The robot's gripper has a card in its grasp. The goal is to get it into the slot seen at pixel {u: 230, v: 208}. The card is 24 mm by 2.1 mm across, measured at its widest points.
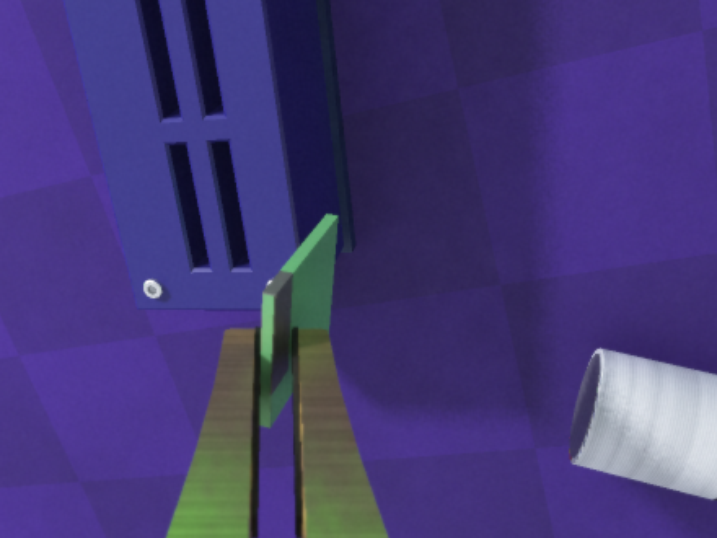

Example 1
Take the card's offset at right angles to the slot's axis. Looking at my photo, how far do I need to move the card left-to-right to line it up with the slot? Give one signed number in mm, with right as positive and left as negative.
-21 mm
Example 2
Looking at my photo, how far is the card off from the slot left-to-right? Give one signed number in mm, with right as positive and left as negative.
+21 mm
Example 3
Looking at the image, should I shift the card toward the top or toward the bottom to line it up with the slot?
Shift it toward the top of the image.
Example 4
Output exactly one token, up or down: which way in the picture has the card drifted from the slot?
down
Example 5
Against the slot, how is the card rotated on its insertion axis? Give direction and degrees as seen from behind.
Clockwise 11°
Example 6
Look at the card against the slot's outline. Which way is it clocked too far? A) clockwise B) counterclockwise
A
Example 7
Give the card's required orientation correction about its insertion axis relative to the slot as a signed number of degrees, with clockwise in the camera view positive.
-11°
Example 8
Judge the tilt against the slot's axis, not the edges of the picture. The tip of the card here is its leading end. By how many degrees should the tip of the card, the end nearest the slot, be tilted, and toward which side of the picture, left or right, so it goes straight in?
4° to the left
